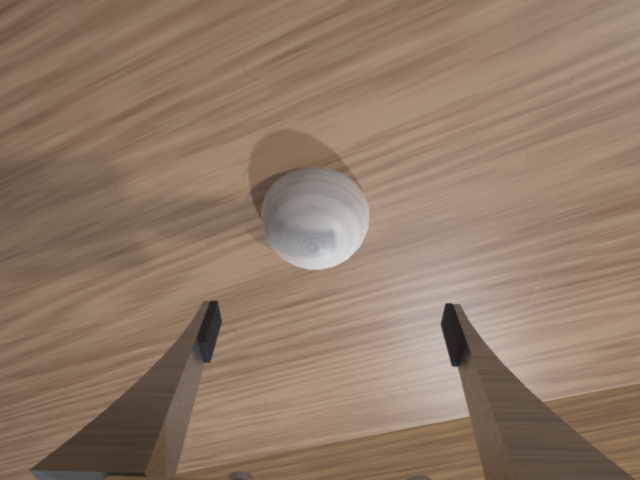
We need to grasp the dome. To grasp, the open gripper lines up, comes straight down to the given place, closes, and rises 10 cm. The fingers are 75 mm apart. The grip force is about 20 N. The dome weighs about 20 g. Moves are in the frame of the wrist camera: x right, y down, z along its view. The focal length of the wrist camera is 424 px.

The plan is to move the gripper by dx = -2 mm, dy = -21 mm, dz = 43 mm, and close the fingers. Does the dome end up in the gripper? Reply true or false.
false

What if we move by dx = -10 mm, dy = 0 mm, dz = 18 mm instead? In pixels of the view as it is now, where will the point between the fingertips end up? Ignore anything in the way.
(303, 303)

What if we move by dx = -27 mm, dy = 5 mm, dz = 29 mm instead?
(263, 312)

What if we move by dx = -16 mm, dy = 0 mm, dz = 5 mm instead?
(283, 309)

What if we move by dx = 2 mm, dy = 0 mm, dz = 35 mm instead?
(333, 297)
